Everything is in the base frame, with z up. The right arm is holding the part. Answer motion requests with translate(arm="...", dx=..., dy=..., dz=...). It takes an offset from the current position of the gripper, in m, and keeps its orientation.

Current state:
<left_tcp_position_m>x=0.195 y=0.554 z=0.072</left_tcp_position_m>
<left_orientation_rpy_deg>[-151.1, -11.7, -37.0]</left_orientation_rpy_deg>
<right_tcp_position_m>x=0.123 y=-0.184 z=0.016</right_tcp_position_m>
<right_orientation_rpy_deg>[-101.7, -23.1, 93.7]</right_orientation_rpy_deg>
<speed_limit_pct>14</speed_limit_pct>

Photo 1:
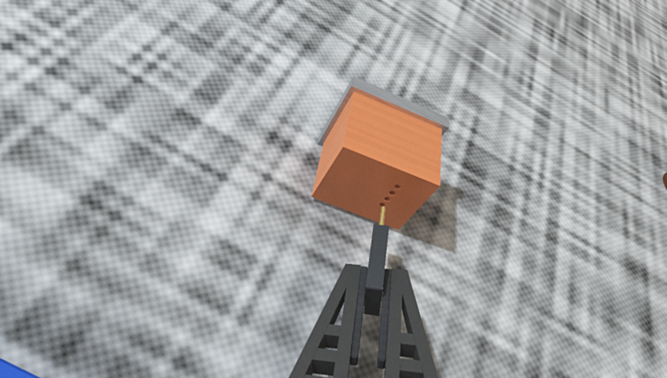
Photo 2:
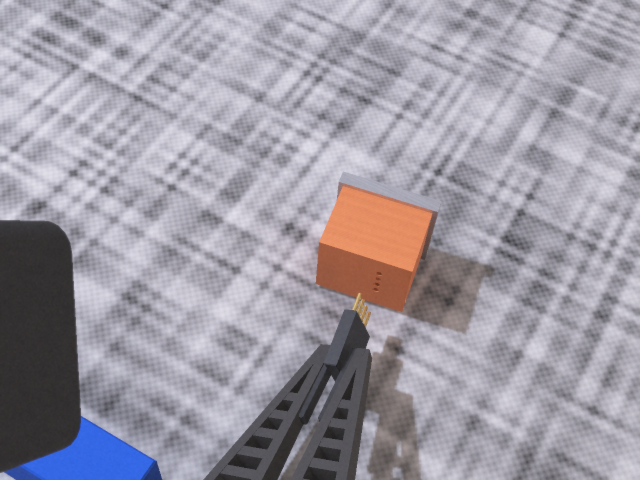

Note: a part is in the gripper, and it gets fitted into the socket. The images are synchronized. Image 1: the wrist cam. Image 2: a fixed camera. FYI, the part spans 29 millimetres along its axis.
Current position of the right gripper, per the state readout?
x=0.123 y=-0.184 z=0.016
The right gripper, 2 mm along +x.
translate(arm="right", dx=0.002, dy=0.000, dz=0.000)
